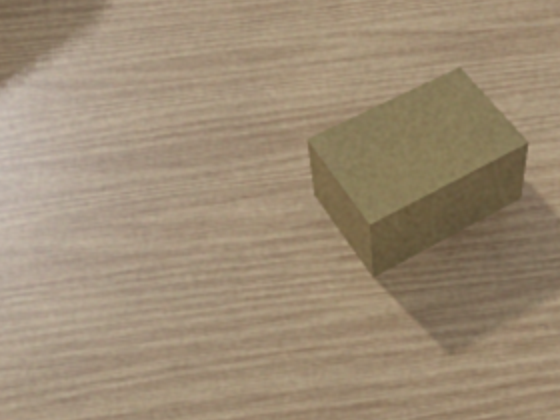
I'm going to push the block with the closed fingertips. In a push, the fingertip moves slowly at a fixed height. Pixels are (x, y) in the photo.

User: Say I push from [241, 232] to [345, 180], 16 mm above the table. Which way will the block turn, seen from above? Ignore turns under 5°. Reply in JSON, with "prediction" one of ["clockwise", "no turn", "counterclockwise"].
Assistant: {"prediction": "no turn"}
